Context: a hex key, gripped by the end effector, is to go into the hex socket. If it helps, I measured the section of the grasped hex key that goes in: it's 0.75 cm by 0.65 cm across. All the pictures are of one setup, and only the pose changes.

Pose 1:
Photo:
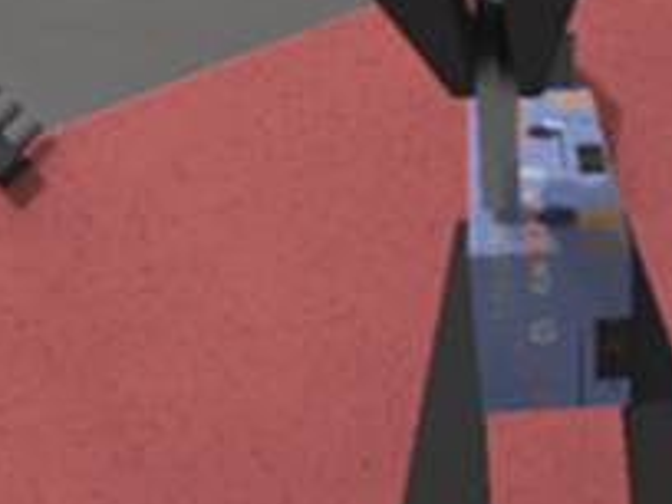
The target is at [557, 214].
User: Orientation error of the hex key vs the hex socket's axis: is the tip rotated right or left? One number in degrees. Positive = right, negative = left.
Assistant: -2
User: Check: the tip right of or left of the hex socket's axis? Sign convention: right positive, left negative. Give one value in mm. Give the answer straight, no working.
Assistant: -9.5
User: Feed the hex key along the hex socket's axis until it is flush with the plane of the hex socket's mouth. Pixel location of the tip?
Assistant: [501, 218]
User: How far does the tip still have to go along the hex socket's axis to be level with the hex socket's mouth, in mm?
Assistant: 2.6 mm

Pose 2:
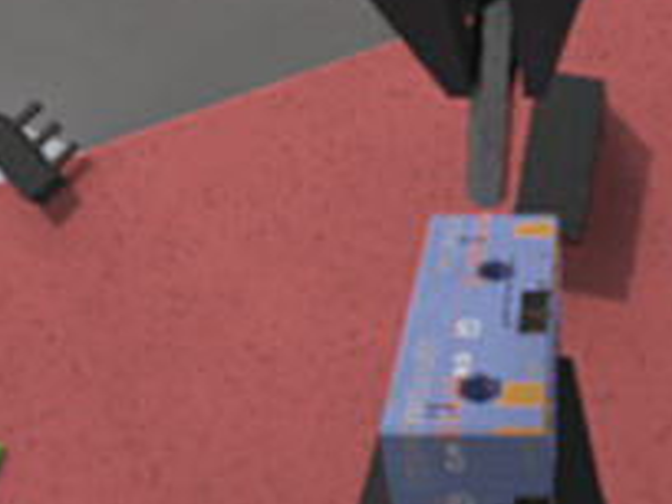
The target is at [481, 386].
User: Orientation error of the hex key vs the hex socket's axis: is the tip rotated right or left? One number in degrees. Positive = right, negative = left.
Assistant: -7
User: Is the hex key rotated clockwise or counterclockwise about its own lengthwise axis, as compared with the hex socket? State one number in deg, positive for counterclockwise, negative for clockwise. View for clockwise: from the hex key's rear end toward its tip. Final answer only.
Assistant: -23
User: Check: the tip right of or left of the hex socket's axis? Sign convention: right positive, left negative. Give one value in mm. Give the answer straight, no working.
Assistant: 3.5
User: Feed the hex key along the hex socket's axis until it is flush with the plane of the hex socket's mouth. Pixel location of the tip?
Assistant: [493, 300]
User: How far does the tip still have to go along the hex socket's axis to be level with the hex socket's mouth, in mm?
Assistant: 20.9 mm

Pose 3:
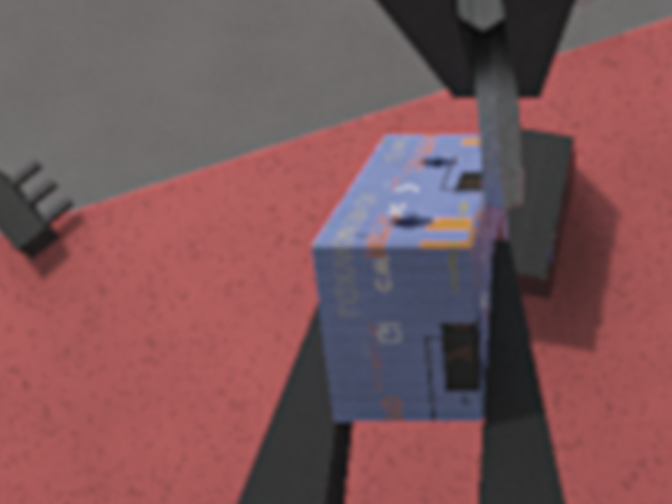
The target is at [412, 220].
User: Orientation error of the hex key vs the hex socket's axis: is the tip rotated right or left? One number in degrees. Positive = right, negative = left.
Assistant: 2
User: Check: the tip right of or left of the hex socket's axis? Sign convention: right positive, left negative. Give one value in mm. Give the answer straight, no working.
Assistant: 15.8
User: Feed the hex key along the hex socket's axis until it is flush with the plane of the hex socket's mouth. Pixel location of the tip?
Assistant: [505, 219]
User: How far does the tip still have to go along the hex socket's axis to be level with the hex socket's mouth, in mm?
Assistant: 3.4 mm

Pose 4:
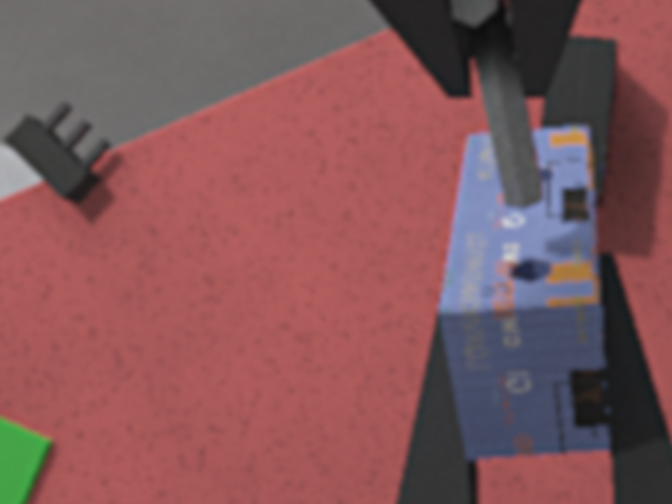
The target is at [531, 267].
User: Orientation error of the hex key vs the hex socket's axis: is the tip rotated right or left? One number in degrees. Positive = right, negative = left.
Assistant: 4
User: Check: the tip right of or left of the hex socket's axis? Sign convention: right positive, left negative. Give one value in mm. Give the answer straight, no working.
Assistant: 0.4
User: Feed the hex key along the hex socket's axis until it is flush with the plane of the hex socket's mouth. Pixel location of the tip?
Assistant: [531, 251]
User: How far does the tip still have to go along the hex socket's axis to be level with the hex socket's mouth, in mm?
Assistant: 10.2 mm

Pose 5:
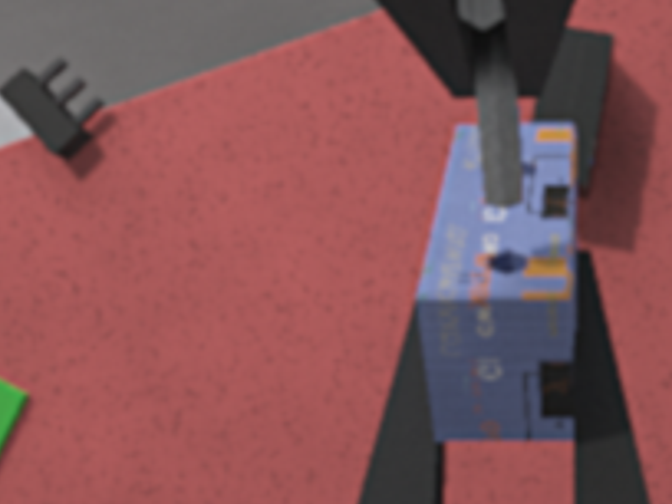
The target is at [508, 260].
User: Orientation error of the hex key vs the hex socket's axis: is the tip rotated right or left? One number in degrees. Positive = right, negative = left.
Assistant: 0
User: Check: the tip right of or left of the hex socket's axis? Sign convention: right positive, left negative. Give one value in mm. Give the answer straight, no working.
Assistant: 0.0
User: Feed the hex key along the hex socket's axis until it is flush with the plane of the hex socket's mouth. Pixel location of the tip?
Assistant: [508, 260]
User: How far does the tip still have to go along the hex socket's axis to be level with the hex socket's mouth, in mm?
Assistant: 12.1 mm

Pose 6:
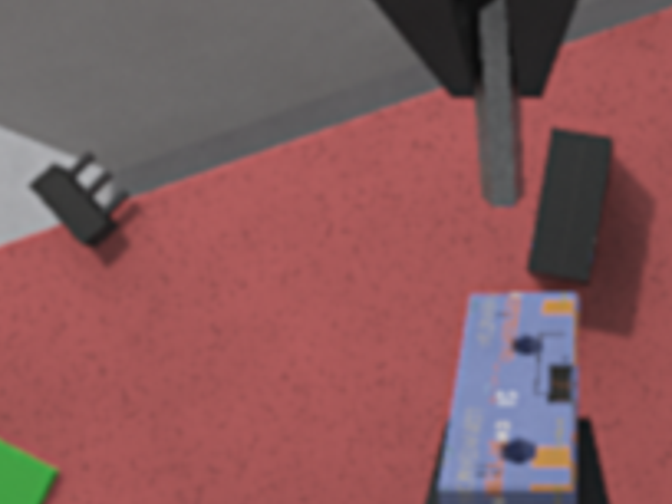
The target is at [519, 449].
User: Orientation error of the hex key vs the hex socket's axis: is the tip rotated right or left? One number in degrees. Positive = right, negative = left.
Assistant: 0
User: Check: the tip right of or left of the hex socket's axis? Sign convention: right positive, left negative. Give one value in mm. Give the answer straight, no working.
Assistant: 0.2
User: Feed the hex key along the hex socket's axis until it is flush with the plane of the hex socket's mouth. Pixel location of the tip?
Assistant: [519, 436]
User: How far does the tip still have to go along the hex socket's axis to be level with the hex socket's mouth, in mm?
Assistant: 55.2 mm

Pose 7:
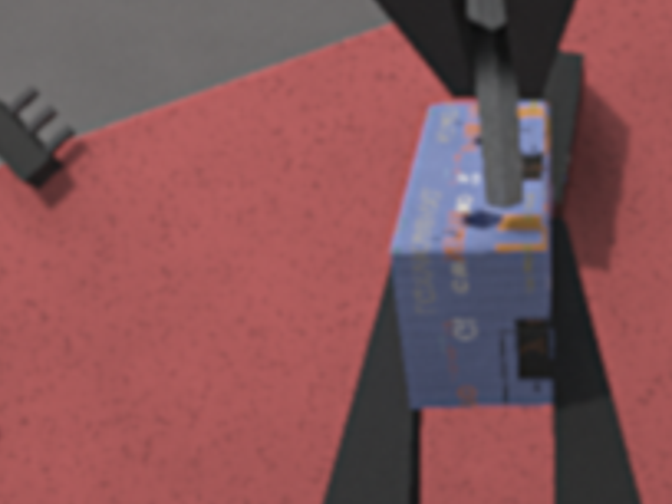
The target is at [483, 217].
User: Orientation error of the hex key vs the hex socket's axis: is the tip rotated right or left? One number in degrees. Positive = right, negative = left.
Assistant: 0
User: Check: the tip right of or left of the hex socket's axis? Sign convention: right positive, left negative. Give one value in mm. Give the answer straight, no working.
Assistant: 3.9
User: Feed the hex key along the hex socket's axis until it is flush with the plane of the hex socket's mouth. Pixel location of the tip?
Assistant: [506, 226]
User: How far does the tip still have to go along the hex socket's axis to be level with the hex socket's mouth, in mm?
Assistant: 5.0 mm
